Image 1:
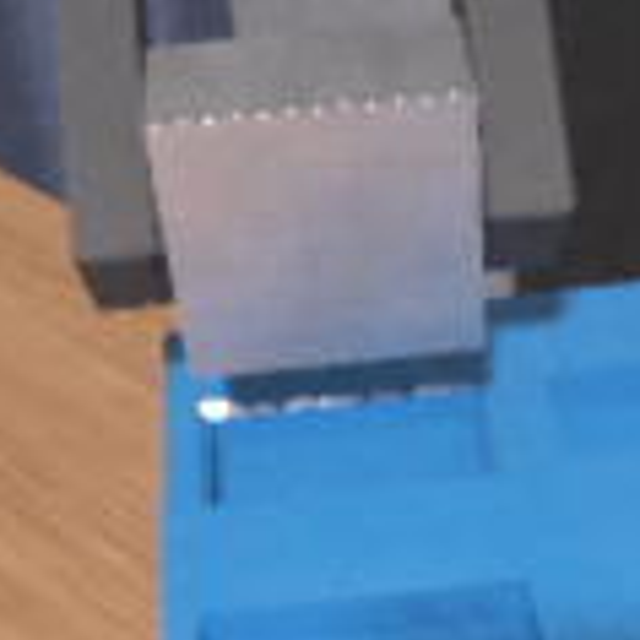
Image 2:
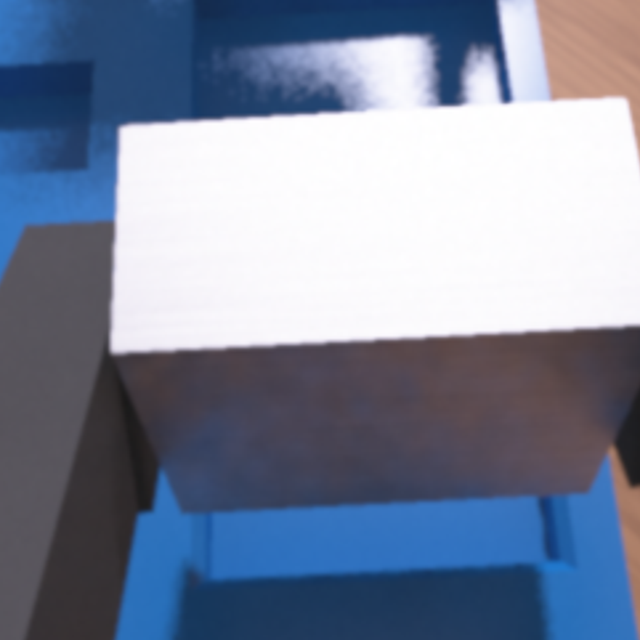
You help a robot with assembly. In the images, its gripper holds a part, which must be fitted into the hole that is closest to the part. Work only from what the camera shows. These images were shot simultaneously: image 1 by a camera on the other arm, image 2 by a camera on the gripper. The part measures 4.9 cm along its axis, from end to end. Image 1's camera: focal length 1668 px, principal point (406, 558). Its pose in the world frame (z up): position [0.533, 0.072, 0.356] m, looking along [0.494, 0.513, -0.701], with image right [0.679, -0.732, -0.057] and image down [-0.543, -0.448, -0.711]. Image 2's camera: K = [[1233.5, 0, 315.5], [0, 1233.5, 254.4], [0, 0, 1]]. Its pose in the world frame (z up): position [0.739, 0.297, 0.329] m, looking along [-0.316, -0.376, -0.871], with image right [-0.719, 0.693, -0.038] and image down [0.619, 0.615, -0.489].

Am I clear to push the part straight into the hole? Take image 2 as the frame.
Yes. It's lined up and straight, so guide it straight in.
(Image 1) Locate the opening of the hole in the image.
(346, 438)
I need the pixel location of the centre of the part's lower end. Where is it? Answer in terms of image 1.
(333, 320)
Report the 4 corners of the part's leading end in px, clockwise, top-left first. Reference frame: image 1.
(189, 293), (467, 265), (484, 347), (190, 378)
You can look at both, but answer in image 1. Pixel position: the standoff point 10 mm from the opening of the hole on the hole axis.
(341, 397)
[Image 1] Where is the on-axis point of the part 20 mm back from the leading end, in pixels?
(323, 224)
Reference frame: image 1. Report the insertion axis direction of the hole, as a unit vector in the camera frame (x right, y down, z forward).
[0.06, 0.71, 0.70]
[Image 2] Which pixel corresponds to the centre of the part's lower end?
(378, 410)
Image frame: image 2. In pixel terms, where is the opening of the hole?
(377, 480)
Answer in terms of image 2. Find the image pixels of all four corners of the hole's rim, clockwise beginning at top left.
(204, 408), (539, 391), (562, 557), (204, 575)
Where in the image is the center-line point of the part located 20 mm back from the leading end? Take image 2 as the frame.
(379, 346)
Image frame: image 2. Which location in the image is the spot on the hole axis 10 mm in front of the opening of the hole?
(377, 457)
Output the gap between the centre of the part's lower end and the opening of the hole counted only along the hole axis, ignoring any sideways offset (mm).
27.8
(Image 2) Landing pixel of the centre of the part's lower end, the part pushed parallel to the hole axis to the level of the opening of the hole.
(377, 480)
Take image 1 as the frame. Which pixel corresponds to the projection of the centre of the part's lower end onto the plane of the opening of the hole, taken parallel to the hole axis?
(346, 438)
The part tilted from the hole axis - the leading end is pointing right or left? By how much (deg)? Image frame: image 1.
0 deg
